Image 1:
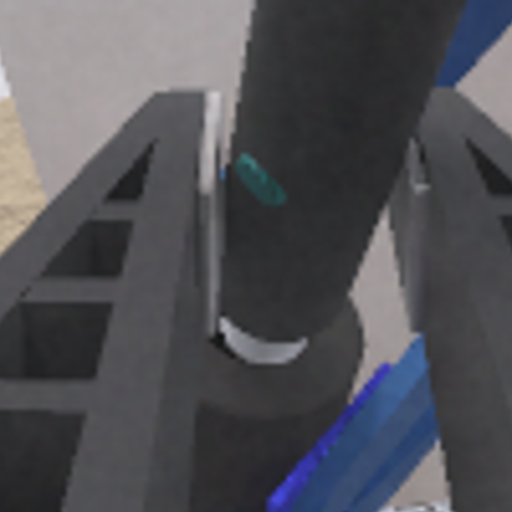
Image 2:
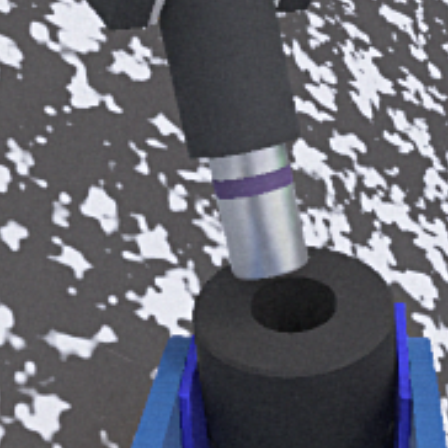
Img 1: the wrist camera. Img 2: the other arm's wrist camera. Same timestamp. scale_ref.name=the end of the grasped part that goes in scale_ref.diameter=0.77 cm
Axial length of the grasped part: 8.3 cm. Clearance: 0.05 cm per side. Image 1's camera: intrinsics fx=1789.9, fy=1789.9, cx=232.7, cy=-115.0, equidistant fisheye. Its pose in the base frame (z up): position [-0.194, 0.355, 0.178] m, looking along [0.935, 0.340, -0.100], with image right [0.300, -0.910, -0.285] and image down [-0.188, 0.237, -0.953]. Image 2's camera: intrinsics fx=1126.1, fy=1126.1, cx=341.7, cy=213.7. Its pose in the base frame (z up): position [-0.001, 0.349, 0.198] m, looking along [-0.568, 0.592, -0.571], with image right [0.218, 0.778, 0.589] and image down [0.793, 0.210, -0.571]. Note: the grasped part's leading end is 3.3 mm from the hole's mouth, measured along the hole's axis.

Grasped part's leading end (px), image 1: [266, 322]
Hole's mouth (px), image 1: [251, 323]
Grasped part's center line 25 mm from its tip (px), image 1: [296, 220]
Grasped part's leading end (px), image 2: [271, 267]
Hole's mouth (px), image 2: [293, 304]
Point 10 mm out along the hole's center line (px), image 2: [288, 222]
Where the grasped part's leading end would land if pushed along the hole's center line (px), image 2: [273, 293]
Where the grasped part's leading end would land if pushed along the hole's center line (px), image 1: [260, 347]
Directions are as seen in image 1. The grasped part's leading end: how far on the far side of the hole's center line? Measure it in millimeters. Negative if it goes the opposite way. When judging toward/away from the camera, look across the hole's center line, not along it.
-2.4
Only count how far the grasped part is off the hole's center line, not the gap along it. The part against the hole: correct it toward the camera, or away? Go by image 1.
away
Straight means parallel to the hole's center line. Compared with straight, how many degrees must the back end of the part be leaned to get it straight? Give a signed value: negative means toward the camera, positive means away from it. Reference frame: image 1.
+24°
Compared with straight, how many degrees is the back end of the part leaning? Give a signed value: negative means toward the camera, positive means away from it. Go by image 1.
-24°
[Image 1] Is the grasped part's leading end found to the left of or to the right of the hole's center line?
Right
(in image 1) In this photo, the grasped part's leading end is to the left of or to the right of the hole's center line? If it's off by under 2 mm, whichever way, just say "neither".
neither
